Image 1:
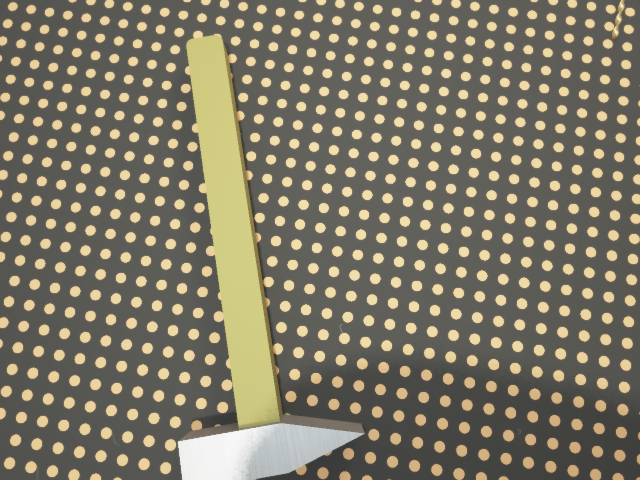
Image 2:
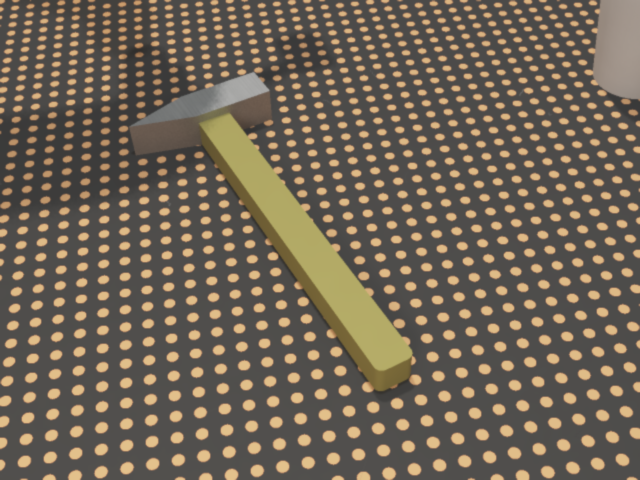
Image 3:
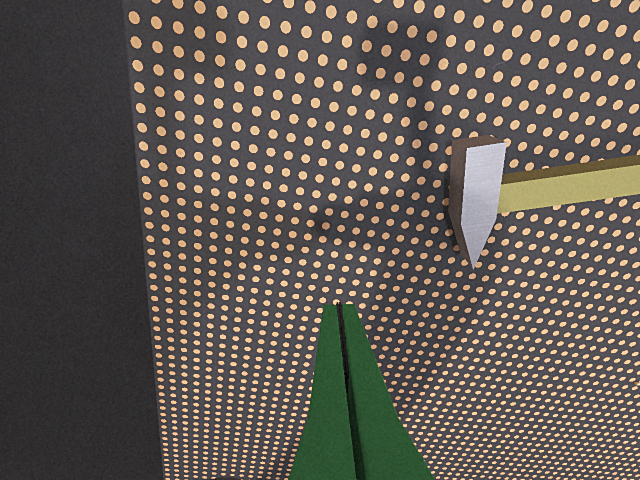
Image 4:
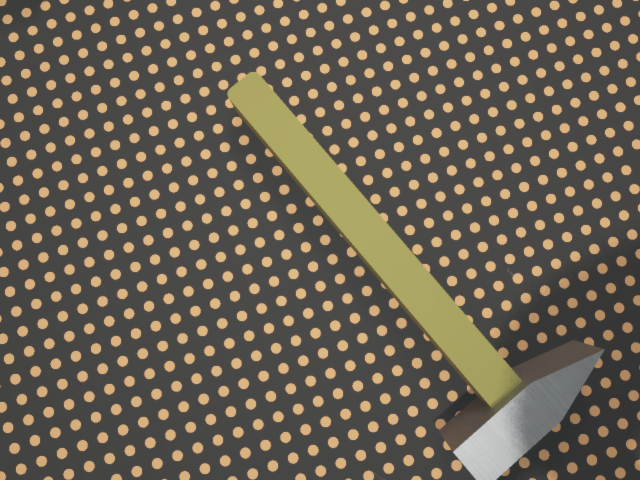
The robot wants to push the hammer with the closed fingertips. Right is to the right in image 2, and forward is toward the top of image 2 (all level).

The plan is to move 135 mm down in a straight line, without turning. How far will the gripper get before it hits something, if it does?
About 120 mm
